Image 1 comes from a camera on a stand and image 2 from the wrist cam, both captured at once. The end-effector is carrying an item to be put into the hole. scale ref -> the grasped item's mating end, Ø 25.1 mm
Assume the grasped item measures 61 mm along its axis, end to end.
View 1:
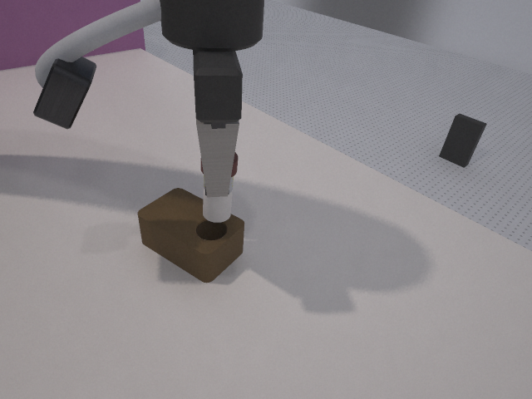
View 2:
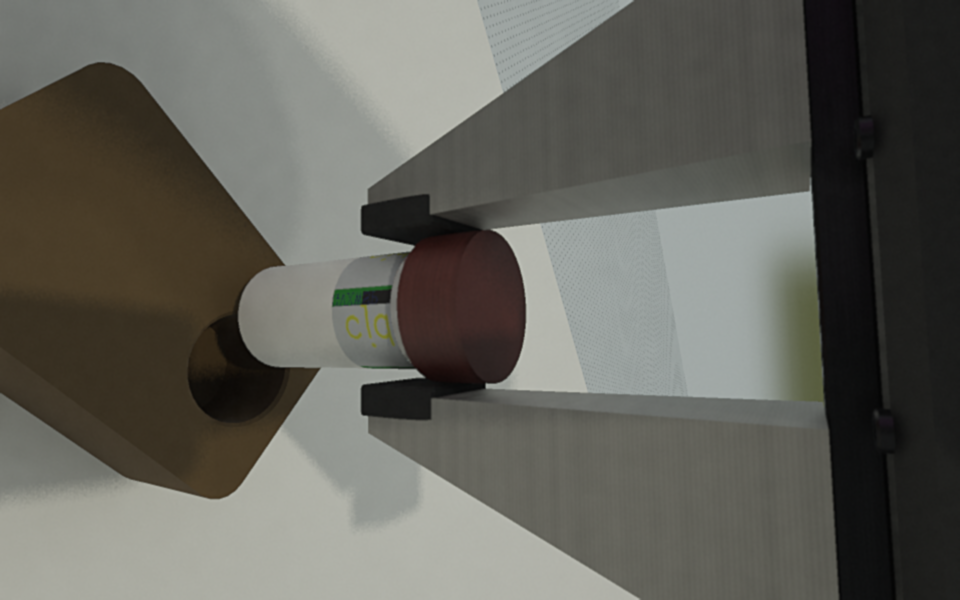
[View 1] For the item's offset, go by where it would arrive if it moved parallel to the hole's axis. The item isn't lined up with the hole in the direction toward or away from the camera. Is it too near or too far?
Too far

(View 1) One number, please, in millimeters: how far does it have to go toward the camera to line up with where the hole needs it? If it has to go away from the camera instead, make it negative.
+12.9 mm

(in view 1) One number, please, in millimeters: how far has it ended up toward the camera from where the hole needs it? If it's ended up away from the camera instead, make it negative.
-12.9 mm

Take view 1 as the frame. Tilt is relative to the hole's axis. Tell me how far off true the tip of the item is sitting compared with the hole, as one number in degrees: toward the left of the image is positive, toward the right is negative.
2°

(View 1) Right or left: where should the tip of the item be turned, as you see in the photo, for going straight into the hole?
right

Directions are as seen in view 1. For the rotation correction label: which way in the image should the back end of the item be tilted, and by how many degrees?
Left, 2°

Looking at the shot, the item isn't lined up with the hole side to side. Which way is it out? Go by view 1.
Right
